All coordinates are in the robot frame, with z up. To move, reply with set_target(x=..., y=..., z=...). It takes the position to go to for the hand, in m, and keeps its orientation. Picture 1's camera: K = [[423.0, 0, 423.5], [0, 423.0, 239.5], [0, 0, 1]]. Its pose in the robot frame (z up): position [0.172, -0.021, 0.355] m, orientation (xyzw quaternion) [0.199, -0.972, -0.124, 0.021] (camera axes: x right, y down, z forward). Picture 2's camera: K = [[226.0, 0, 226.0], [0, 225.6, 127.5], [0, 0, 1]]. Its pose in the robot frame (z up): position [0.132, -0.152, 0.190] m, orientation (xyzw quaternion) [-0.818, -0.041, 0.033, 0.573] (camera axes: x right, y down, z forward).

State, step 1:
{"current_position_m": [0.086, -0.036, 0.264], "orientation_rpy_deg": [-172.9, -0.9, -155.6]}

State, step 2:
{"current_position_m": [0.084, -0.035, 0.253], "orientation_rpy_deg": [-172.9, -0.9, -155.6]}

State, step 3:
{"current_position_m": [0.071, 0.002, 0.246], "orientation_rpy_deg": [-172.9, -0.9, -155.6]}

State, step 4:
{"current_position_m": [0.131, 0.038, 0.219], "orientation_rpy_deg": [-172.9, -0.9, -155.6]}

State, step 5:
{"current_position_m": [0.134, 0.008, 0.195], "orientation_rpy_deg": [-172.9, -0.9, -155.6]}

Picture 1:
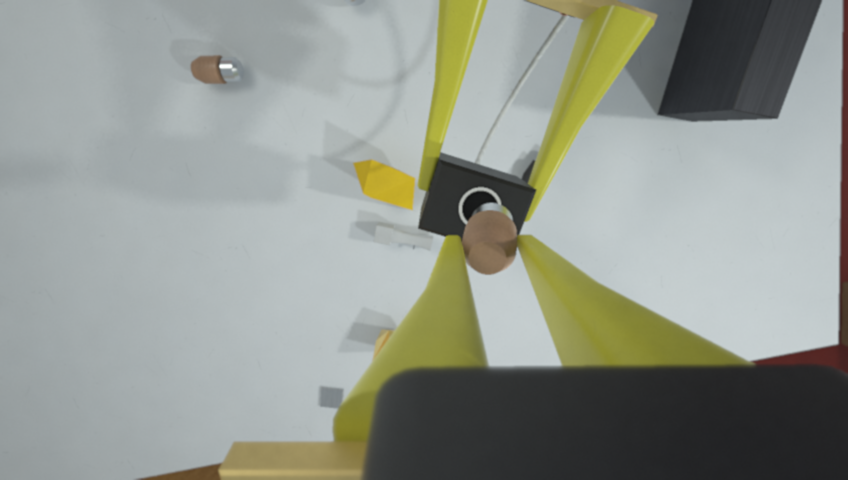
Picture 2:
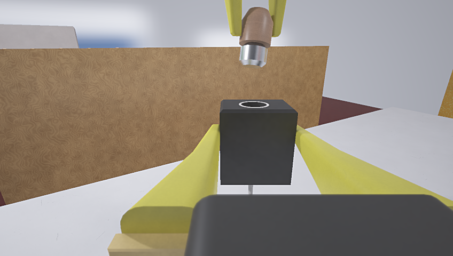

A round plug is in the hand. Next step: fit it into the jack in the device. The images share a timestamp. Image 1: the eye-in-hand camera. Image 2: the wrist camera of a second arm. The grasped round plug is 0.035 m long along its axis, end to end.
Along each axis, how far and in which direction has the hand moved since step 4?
[0.003, -0.030, -0.024]
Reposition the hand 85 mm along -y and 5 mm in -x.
set_target(x=0.129, y=-0.077, z=0.195)
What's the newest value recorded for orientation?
[-172.9, -0.9, -155.6]
